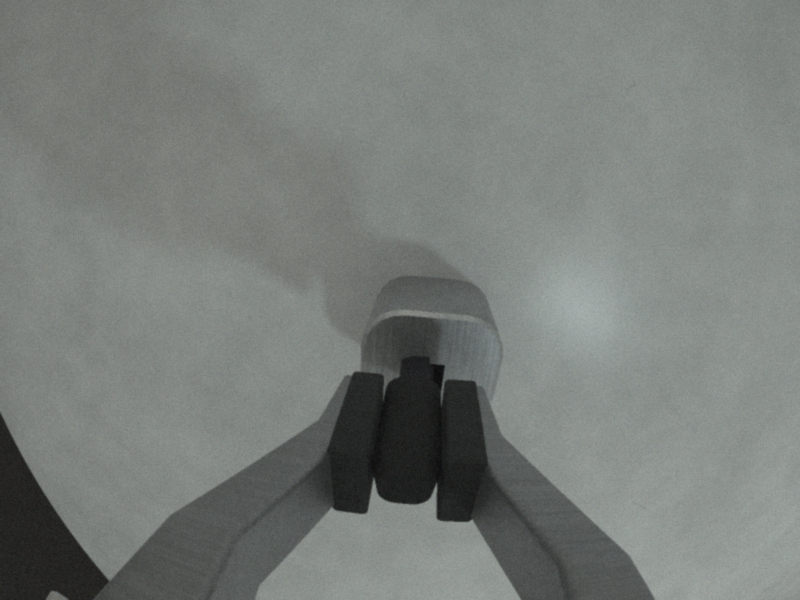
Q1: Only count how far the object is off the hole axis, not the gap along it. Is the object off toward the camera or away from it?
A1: toward
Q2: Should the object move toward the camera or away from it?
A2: away
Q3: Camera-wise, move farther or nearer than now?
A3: Farther
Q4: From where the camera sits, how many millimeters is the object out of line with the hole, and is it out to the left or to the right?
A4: 3.8 mm, to the left
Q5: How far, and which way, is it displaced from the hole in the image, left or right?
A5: 3.8 mm left
